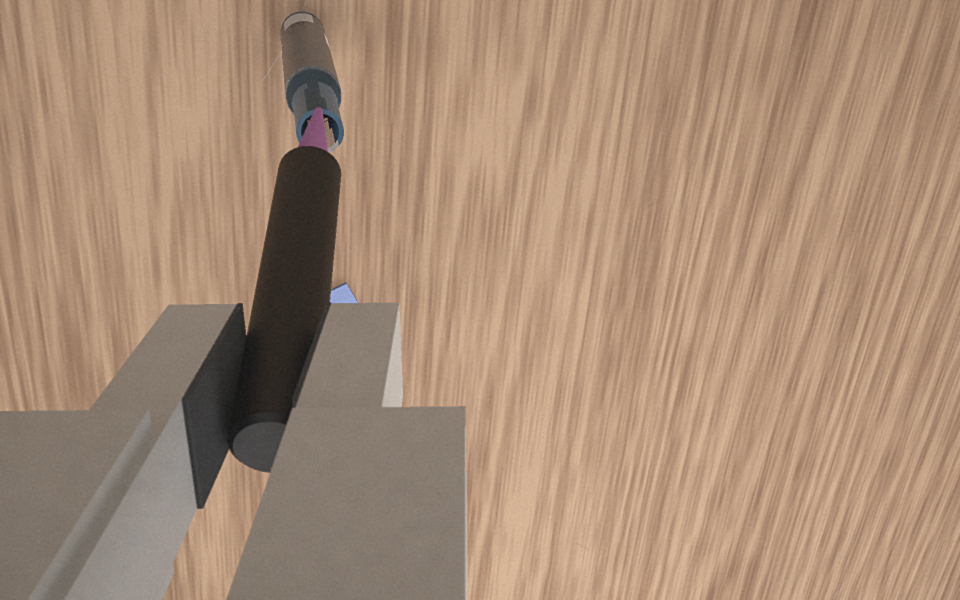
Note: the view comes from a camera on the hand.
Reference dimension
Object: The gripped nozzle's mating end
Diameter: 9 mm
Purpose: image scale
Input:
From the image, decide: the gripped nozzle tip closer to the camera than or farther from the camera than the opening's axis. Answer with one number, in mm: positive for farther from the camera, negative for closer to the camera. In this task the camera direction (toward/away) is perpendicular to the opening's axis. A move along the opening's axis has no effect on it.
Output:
-15
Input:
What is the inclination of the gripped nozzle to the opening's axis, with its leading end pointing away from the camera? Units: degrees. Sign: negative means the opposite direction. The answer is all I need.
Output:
-11
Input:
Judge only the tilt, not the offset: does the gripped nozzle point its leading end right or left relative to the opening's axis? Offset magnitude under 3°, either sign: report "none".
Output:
right
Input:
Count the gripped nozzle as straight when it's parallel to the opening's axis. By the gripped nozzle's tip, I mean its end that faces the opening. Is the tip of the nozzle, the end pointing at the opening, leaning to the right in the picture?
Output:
Yes
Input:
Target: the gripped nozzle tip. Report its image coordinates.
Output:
(318, 110)
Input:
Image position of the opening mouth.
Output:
(320, 131)
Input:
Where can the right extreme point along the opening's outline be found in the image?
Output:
(338, 129)
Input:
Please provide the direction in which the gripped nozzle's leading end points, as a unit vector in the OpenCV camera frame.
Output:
[-0.07, -0.64, 0.77]
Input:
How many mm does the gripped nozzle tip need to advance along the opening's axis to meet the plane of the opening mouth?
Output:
29 mm
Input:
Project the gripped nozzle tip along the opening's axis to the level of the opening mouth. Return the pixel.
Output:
(312, 79)
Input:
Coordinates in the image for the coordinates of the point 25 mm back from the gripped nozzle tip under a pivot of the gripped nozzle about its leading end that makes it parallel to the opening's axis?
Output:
(324, 144)
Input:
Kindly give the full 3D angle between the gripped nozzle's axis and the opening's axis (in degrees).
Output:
14
